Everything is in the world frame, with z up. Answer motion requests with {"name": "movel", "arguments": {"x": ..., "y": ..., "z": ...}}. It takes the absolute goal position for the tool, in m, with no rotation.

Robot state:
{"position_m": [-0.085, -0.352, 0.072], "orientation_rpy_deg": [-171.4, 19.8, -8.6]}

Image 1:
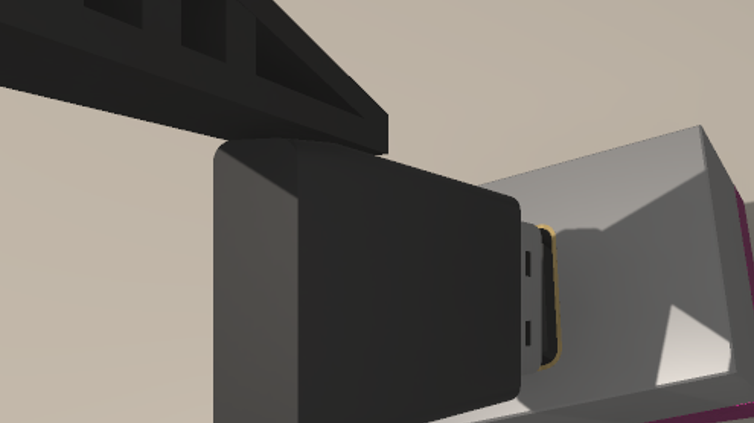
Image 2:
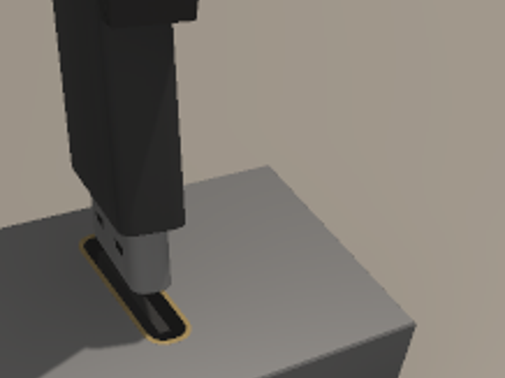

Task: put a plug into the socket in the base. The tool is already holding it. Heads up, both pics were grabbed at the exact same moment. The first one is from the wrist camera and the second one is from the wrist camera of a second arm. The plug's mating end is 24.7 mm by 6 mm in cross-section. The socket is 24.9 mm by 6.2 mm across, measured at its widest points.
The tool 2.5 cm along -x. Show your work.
Now at [-0.085, -0.352, 0.072]
Move by [-0.025, 0.000, 0.000]
x: -0.085 - 0.025 = -0.110
y: -0.352 + 0.000 = -0.352
z: 0.072 + 0.000 = 0.072
So: {"name": "movel", "arguments": {"x": -0.110, "y": -0.352, "z": 0.072}}
